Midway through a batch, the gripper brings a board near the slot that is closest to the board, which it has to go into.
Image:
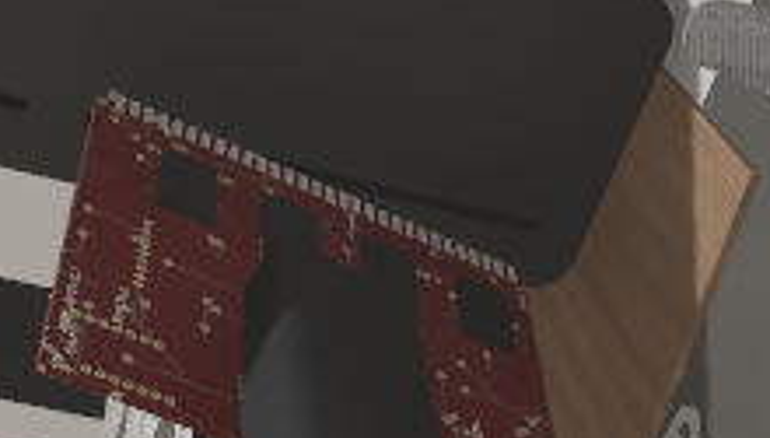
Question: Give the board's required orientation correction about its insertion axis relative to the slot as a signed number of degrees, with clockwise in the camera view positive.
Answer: -12°

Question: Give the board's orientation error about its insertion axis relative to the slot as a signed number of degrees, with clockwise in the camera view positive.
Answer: 12°

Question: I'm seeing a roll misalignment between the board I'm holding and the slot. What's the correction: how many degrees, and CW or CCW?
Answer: 12° CCW
